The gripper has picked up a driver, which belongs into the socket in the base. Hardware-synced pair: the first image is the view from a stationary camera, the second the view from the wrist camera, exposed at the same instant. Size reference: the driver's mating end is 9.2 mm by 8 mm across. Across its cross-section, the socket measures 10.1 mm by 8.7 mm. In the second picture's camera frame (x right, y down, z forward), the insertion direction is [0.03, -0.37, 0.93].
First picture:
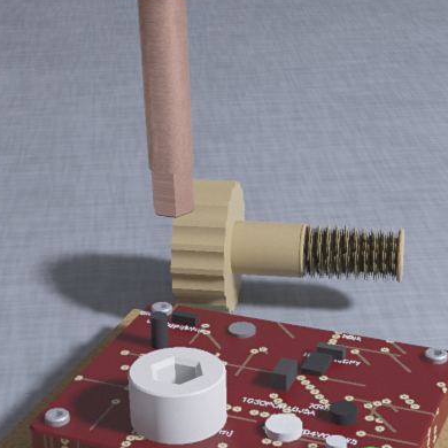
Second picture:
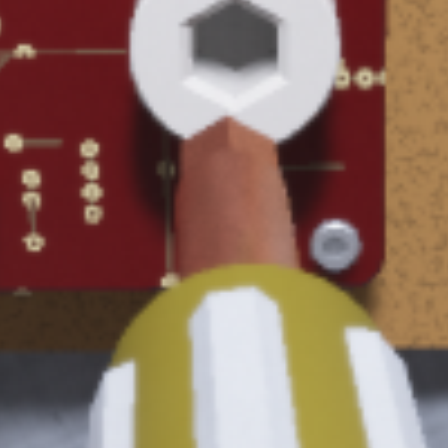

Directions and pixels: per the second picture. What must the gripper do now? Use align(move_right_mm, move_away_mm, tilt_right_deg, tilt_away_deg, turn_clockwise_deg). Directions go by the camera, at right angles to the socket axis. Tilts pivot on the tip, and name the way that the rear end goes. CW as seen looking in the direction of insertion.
align(0.2, 0.7, -3, 0, 0)
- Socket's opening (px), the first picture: x=176, y=370
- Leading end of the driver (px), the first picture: x=173, y=210
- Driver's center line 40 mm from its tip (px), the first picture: x=162, y=20
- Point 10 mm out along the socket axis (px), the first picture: x=175, y=329
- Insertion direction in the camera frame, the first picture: [0.03, 0.91, 0.41]
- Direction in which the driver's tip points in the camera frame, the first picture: [0.04, 0.89, 0.45]
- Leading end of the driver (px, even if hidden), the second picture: x=227, y=164
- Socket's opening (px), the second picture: x=234, y=53
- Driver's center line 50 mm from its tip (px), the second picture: x=251, y=402
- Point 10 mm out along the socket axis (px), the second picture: x=233, y=81
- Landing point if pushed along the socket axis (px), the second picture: x=232, y=46
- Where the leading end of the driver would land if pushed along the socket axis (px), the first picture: x=180, y=370
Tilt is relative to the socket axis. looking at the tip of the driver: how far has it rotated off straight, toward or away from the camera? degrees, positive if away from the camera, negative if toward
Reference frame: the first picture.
+2°
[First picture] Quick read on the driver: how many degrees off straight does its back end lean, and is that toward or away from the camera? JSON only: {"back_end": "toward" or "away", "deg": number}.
{"back_end": "toward", "deg": 2}
